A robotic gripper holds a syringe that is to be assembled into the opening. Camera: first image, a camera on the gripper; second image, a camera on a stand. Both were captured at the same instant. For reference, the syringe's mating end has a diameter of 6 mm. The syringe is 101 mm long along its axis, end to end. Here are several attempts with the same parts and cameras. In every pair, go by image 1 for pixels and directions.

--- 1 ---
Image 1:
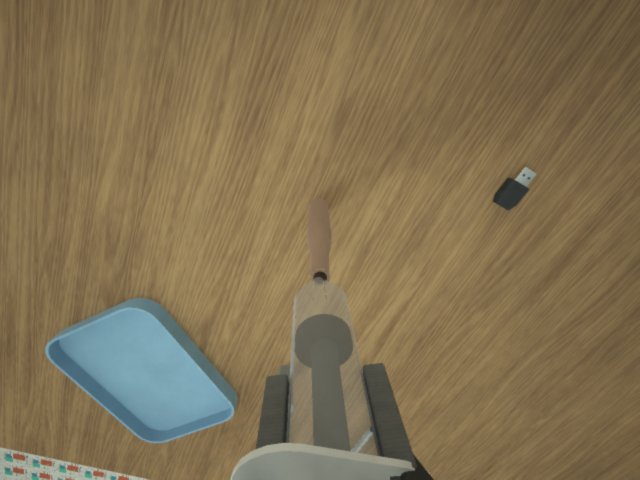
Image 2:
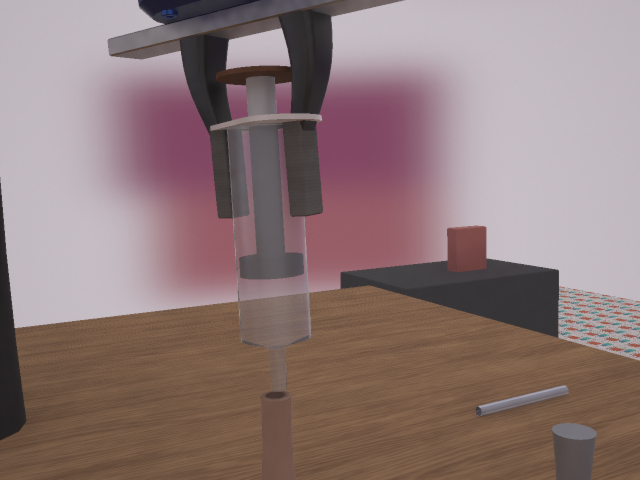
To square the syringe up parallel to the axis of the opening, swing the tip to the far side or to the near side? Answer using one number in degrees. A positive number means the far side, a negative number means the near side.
0

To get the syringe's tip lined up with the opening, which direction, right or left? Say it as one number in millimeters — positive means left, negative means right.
-0.7

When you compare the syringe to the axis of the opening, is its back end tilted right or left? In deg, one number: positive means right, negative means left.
+2

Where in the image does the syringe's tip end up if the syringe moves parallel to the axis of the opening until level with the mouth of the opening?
(318, 279)

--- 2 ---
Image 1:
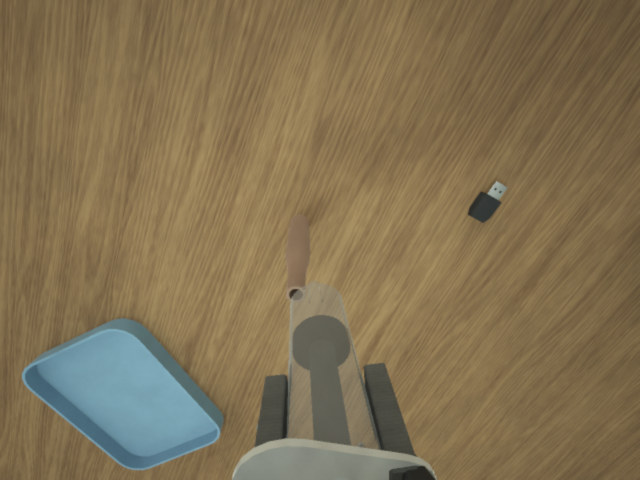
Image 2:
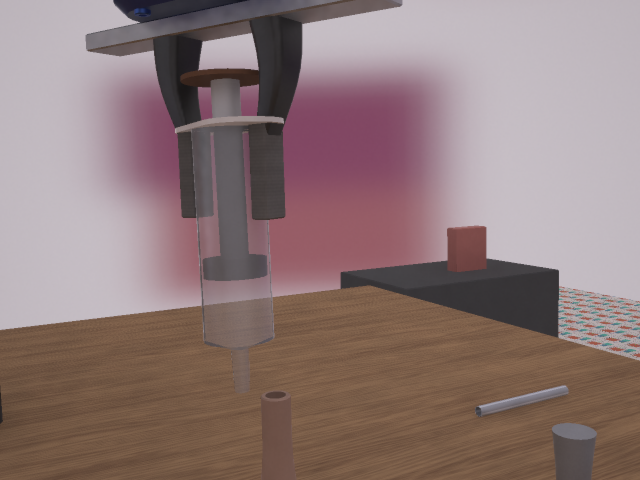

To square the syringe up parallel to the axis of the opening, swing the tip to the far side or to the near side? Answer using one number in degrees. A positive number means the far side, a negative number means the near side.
0

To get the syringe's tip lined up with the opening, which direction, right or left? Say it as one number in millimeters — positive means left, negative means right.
+9.0

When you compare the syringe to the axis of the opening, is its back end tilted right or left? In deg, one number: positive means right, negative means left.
+2

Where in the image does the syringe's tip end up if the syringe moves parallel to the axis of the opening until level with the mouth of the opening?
(314, 283)
